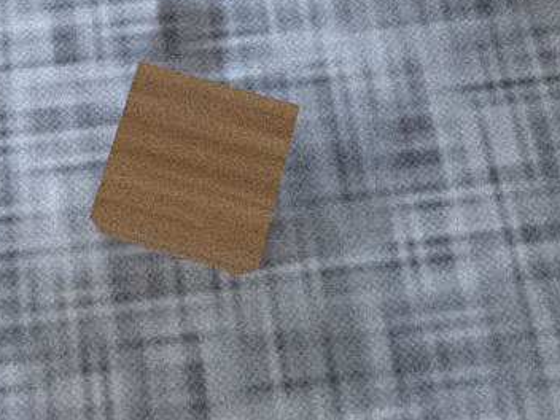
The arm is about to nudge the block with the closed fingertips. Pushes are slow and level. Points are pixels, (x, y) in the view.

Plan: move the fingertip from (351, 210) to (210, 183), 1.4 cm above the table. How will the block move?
It slides along with almost no turn.
